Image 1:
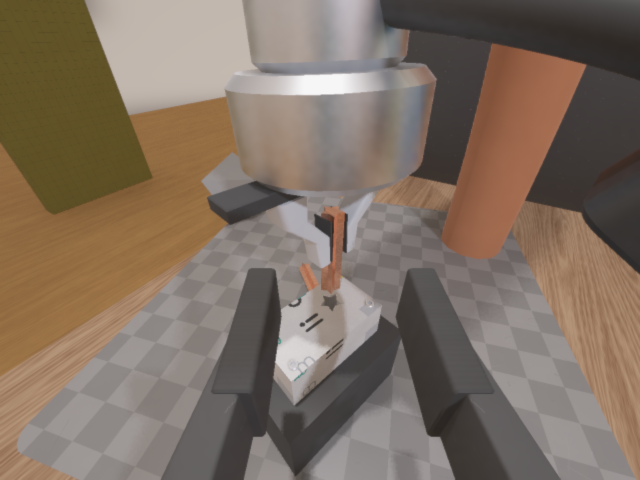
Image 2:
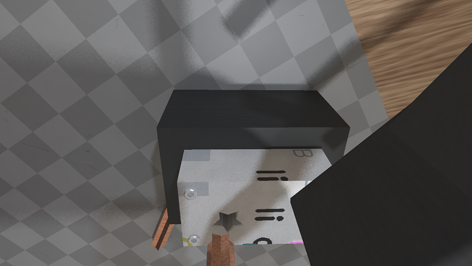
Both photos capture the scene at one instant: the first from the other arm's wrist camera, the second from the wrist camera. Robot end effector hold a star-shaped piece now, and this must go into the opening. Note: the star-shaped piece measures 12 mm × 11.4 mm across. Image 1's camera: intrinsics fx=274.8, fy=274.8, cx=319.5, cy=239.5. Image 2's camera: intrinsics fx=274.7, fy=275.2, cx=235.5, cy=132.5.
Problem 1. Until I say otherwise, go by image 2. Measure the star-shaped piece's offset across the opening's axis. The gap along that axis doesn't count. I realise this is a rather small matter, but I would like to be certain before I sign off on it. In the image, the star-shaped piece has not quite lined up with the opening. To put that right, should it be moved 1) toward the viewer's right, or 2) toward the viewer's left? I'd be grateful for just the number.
1
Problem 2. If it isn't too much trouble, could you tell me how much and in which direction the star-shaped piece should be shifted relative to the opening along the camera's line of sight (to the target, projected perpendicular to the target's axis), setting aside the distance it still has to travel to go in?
4.3 mm toward the camera
